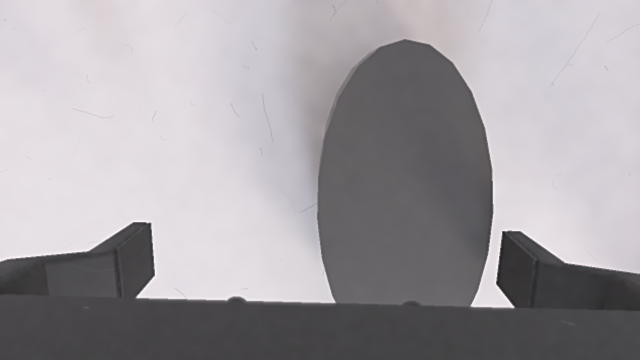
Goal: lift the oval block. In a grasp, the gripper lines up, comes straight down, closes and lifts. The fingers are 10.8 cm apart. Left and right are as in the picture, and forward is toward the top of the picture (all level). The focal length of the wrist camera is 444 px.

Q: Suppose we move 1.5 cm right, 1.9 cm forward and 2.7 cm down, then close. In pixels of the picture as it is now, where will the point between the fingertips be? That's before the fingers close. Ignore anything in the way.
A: (367, 175)

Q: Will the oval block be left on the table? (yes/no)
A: no
